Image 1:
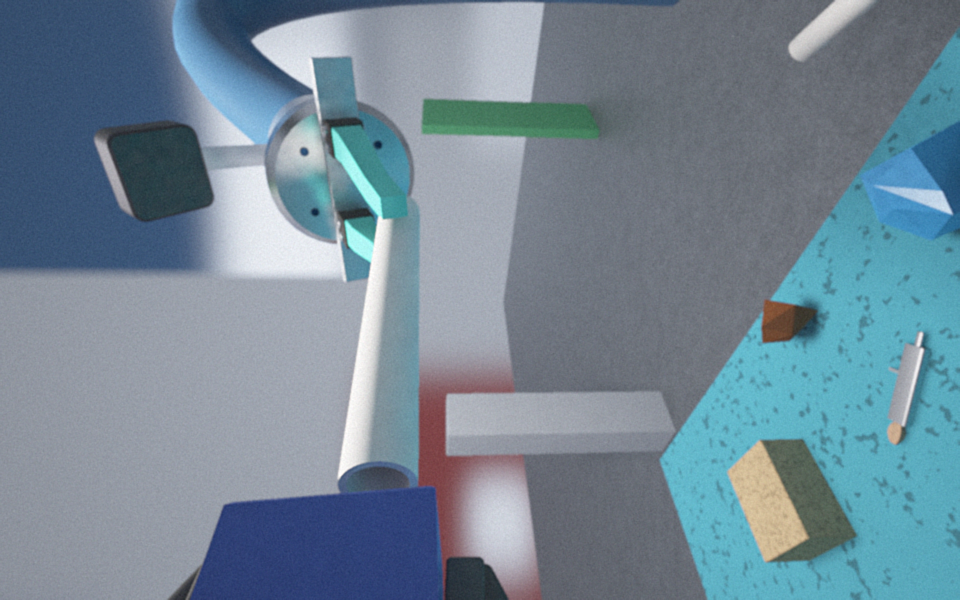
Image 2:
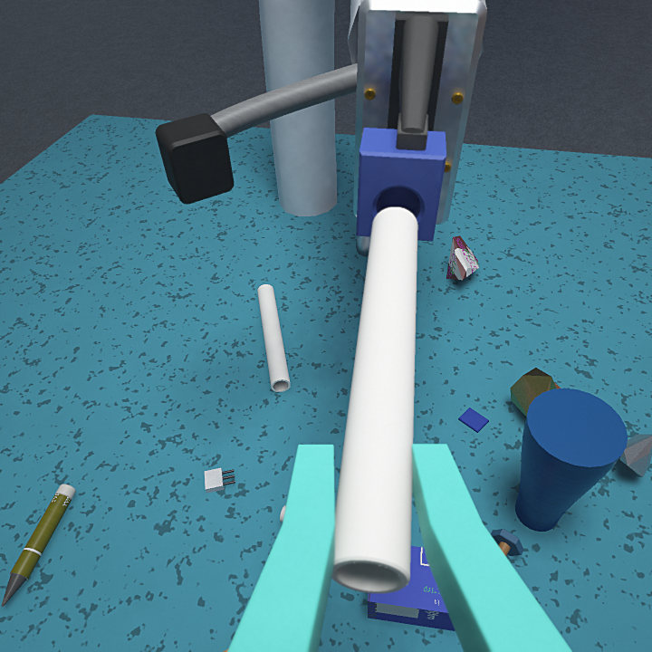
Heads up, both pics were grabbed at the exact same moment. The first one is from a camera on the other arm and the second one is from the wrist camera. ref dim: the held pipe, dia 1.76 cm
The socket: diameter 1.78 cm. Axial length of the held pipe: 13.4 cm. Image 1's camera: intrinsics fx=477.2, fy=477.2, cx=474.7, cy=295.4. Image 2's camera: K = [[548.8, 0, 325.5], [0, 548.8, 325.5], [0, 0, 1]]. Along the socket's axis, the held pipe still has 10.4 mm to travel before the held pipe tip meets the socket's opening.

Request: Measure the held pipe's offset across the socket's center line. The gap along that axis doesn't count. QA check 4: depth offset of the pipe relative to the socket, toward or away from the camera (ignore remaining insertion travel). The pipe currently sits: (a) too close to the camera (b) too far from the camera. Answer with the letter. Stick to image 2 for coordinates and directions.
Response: b

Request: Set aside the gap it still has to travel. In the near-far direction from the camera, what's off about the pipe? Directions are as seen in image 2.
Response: It's too far from the camera.

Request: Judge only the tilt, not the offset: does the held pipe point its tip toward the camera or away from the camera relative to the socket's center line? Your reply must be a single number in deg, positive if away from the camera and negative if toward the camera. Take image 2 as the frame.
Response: 0
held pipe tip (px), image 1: x=378, y=485
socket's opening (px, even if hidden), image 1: x=366, y=533
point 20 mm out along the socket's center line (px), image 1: x=374, y=450
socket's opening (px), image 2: x=398, y=208
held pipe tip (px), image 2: x=394, y=227
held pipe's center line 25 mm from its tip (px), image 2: x=391, y=265
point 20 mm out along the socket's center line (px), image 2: x=396, y=237
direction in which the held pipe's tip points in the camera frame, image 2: [0.13, -0.68, 0.72]
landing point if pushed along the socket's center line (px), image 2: x=395, y=212
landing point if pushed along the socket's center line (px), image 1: x=374, y=531

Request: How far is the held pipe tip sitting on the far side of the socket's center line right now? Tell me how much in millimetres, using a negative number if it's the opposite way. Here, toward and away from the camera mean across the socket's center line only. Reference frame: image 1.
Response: -1

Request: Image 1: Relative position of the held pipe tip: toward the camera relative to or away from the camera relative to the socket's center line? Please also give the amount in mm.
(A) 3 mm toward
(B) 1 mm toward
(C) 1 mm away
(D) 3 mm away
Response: B
